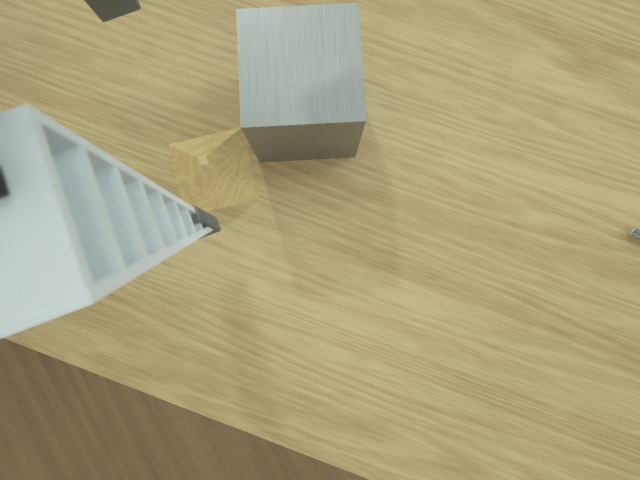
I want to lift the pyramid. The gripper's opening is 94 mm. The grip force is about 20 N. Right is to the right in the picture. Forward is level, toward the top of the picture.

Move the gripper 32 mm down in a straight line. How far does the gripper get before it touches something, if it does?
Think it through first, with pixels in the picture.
Path of the gripper's tip: (158, 117) to (184, 142)
Height above the table: 86 mm to 54 mm
Nothing is in the way.
Answer: All the way
